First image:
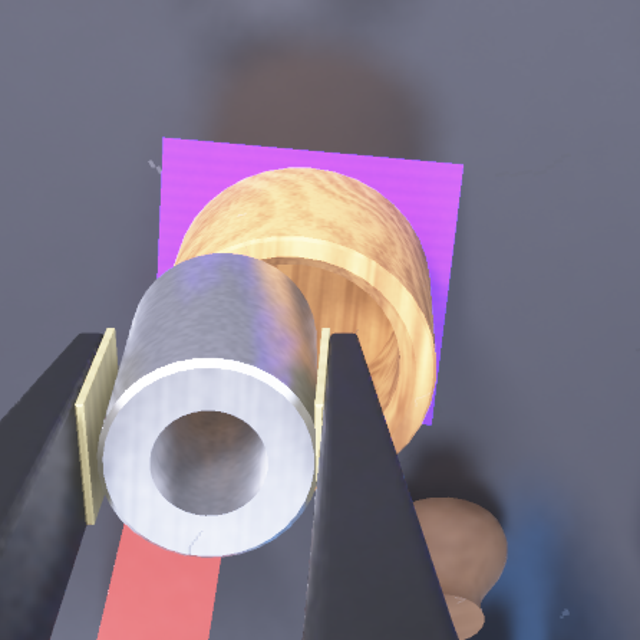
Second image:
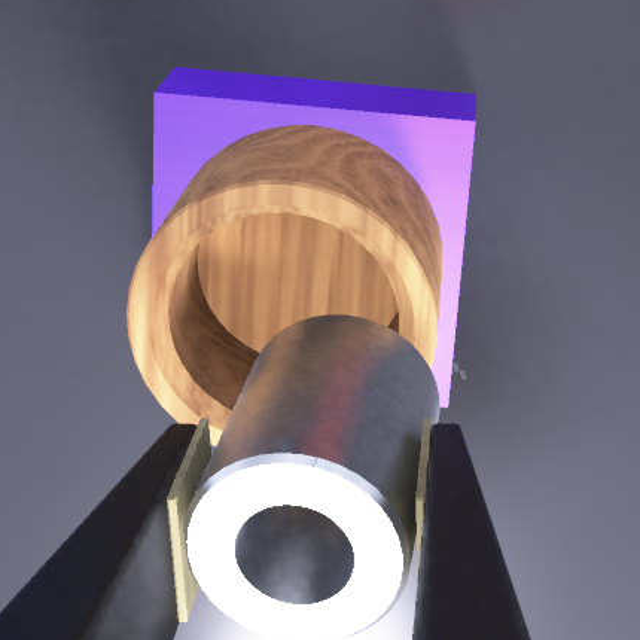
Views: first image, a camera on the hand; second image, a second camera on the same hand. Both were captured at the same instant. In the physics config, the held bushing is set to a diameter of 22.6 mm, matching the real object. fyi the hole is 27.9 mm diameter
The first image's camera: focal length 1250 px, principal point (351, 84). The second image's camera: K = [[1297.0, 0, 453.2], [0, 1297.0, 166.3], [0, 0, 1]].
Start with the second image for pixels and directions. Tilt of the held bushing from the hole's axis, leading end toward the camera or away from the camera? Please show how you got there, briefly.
If it were straight, the held bushing would be seen about 29° from end-on
It's seen about 34° from end-on
Its tail end leans 34 - 29 = 5° away from the camera, so its leading end points toward the camera
So: Toward
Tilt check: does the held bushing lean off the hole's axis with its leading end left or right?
Right
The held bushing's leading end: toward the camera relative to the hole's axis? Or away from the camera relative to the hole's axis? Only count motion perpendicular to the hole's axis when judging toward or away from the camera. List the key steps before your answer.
The second image: leading end at (344, 399), hole at (281, 328)
The first image: leading end at (224, 339), hole at (291, 370)
Let g be the gap along the axis, d the offset away from the second image's camera, and s the offset to the right in the second image
s ≈ 9.4 mm
In the second image it looks 5.5 mm out along the axis: 0.45 g + 0.89 d - 0.06 s = 5.5
In the first image it looks -2.6 mm out along the axis: 0.52 g - 0.85 d - 0.13 s = -2.6
Solving: g = 4.6 mm, d = 4.5 mm
So: Away
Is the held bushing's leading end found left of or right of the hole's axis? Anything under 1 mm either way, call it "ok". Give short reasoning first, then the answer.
Leading end at (344, 399), hole at (281, 328)
Gap along the axis ≈ 4.5 mm
Pushed straight in, it lands at (347, 381)
Its miss has a component of 78.7 px right
Scale that way ≈ 8.39 px/mm
Offset = 78.7 / 8.39 = 9.4 mm
So: Right
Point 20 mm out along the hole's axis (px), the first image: (278, 464)
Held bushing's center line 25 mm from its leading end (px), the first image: (210, 447)
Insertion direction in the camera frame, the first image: [0.02, -0.31, 0.95]
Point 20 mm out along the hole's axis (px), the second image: (252, 411)
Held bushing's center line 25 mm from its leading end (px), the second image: (300, 535)
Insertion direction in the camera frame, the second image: [0.02, -0.31, 0.95]
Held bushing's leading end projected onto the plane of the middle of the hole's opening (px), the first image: (228, 321)
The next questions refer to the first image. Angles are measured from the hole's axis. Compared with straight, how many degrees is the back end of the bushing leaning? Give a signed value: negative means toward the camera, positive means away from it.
-4°
